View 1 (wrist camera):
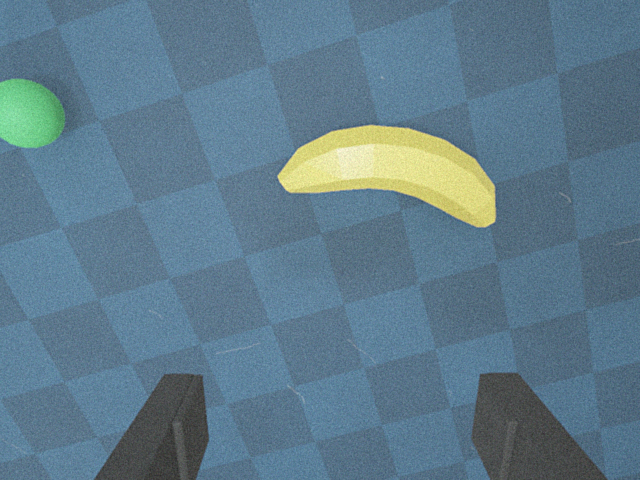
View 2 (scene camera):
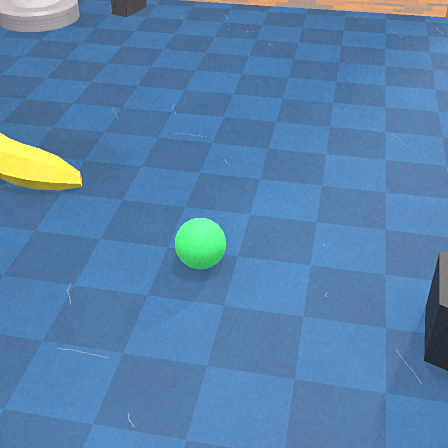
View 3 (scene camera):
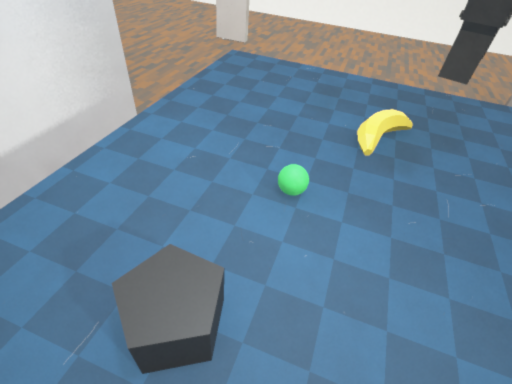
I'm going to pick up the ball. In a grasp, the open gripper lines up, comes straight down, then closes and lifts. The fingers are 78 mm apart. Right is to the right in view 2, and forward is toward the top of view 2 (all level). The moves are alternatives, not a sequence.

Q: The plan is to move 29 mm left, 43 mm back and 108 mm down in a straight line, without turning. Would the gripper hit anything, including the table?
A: Yes.

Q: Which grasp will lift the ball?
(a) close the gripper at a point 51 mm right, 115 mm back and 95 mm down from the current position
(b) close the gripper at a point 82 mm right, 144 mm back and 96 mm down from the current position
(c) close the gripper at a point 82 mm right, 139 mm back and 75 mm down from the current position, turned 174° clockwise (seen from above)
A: (b)

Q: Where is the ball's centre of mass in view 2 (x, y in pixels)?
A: [200, 243]
